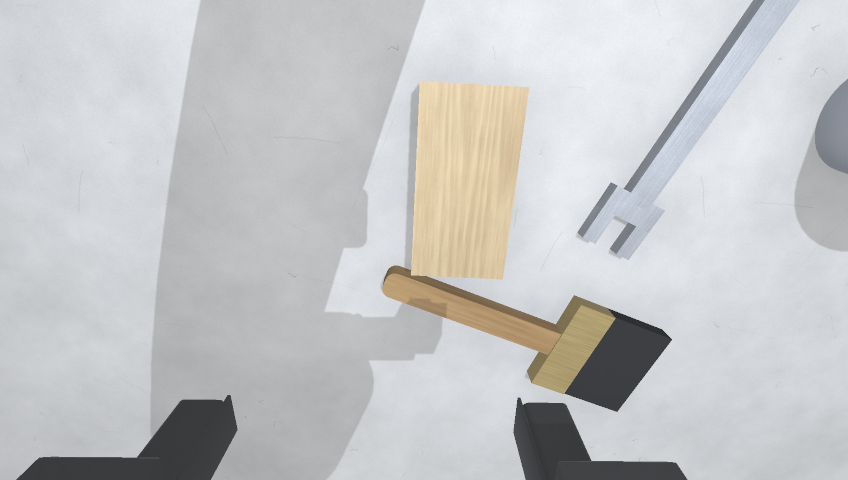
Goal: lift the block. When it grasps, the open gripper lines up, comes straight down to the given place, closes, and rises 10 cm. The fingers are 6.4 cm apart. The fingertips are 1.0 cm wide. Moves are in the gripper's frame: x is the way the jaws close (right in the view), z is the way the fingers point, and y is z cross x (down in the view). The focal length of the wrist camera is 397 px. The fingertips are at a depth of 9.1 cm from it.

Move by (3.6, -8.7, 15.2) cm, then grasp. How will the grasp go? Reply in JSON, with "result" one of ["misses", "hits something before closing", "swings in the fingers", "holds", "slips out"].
{"result": "misses"}

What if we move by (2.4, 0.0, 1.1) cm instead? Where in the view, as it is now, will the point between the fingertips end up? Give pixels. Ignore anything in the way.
(475, 381)

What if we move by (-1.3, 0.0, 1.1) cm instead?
(328, 379)

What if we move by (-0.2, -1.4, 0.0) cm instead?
(361, 364)
